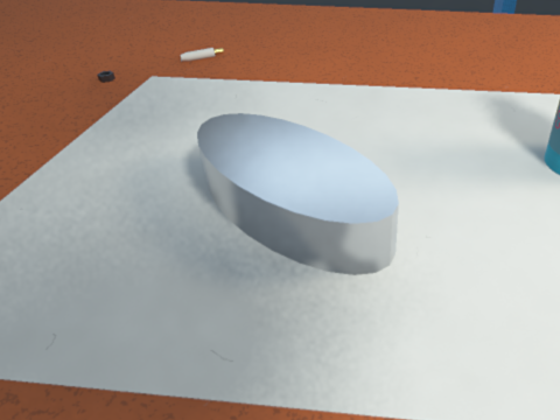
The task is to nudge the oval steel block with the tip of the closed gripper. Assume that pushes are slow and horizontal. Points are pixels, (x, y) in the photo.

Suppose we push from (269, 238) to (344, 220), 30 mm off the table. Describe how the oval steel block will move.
It slides, and turns counterclockwise by about 20° (seen from above).
